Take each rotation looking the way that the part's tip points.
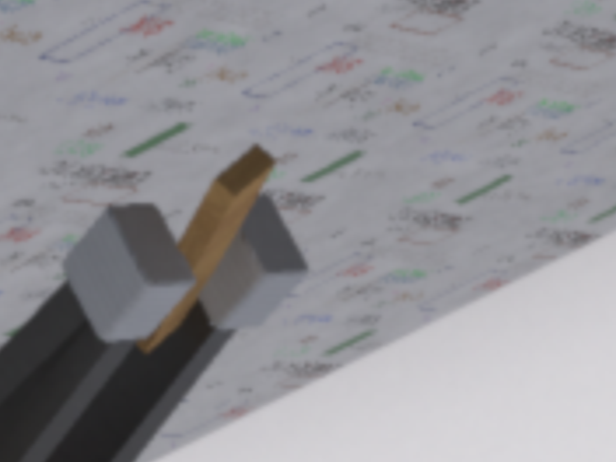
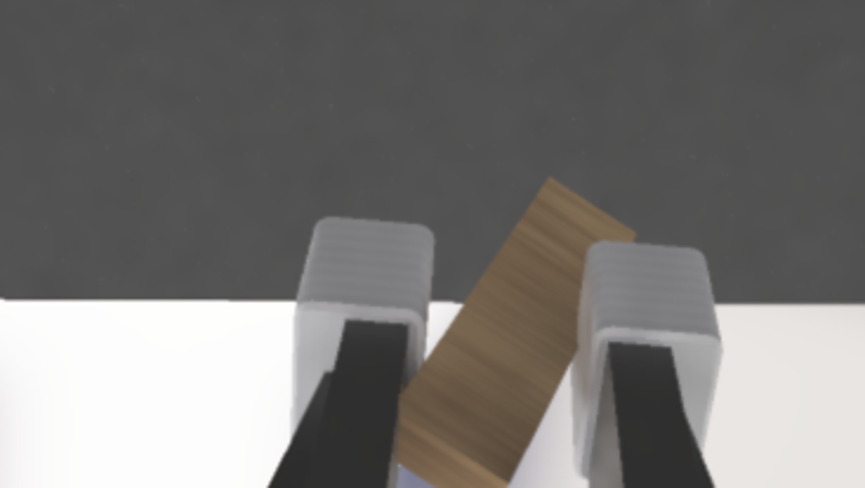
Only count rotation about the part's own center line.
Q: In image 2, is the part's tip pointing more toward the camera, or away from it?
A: away
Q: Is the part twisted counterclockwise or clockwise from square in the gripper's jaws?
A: clockwise
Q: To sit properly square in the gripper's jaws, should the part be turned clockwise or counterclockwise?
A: counterclockwise
